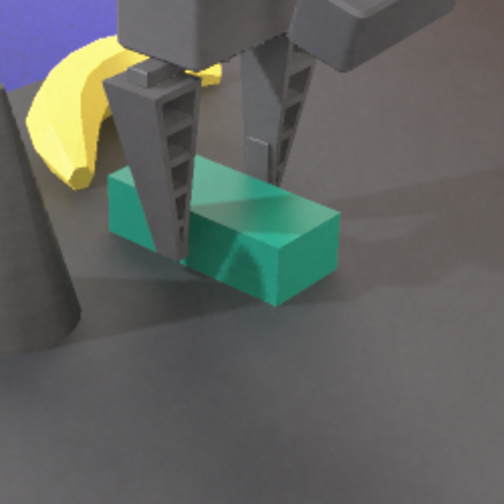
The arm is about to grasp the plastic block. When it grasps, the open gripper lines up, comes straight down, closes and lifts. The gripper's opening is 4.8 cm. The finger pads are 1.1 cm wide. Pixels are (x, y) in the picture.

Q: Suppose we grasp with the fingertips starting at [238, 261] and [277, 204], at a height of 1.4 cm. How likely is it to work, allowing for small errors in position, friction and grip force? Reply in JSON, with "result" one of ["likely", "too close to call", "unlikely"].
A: {"result": "too close to call"}
